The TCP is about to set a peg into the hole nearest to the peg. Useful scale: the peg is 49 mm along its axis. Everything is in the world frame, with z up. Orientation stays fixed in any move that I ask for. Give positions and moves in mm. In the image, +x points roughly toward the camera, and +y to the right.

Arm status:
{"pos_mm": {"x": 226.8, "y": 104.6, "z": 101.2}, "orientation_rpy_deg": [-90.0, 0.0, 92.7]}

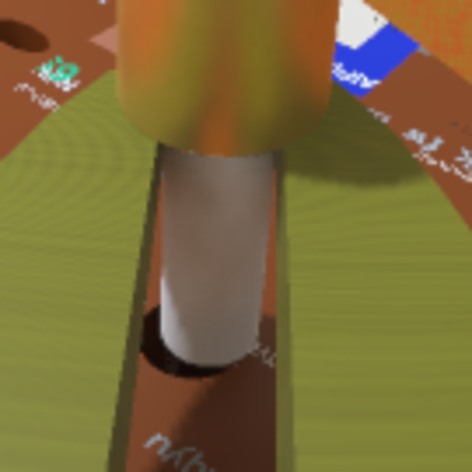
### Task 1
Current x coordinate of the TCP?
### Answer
226.8 mm

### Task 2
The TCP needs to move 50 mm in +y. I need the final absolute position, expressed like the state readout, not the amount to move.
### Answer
{"x": 226.8, "y": 154.6, "z": 101.2}

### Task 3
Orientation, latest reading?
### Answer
[-90.0, 0.0, 92.7]

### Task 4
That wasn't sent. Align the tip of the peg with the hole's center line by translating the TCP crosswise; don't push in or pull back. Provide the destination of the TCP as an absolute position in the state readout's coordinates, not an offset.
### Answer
{"x": 226.9, "y": 102.9, "z": 101.2}
